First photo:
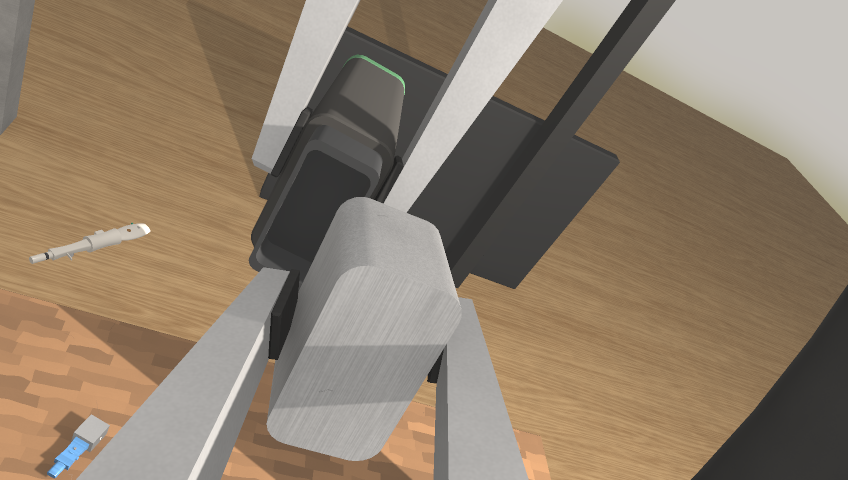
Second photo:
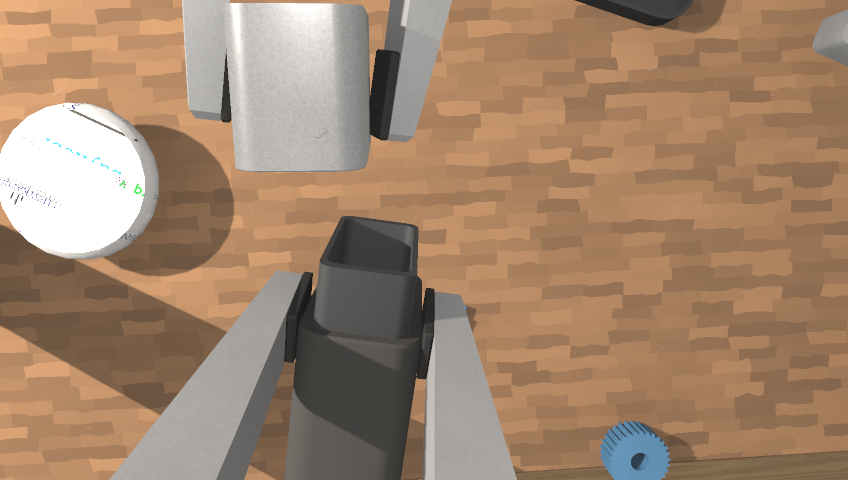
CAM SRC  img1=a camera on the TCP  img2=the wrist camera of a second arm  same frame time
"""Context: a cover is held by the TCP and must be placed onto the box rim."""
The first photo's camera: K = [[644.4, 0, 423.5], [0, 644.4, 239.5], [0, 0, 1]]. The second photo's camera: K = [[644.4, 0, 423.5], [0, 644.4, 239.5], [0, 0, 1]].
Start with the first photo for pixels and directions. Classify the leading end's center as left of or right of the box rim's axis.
right
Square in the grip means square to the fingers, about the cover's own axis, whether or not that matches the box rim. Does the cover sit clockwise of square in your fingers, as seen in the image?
Yes
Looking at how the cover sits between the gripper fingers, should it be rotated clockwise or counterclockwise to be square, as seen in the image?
Counterclockwise
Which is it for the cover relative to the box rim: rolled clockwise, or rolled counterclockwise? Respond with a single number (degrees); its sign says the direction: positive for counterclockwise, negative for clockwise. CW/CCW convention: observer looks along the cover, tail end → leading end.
+3
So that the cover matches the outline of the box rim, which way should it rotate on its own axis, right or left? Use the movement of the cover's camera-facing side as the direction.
right
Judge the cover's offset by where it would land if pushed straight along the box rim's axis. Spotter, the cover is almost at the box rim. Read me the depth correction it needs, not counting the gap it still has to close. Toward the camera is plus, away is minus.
+6 mm
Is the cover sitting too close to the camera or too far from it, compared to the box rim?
Too far
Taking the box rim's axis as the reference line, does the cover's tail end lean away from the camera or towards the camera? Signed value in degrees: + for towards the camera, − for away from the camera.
-1
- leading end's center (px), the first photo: (357,289)
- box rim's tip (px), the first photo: (311,221)
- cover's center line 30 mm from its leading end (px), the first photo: (361,369)
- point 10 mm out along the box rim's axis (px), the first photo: (305,236)
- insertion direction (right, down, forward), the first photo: [0.01, -0.42, 0.91]
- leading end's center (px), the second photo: (311,153)
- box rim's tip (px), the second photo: (374,242)
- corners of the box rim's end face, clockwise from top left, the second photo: (342,214), (418,224), (417,278), (317,264)
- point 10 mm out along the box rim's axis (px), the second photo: (380,200)
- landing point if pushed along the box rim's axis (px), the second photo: (304,229)
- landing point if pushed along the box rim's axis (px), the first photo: (364,256)
